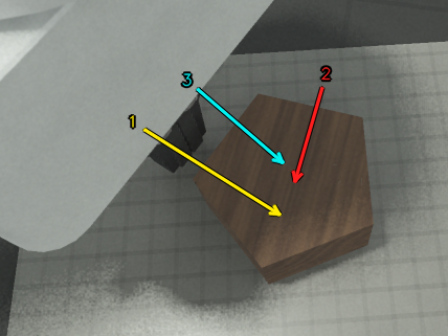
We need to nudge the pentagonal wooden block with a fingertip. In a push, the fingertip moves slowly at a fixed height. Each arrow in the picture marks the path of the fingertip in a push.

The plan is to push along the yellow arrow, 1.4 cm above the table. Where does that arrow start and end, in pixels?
From (144, 129) to (279, 214)

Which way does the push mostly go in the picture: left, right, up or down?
right

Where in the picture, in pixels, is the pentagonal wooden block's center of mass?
(291, 187)

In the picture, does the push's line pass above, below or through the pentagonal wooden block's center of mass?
Below it

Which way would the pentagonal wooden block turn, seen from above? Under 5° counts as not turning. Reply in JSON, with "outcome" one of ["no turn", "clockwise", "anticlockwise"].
{"outcome": "anticlockwise"}
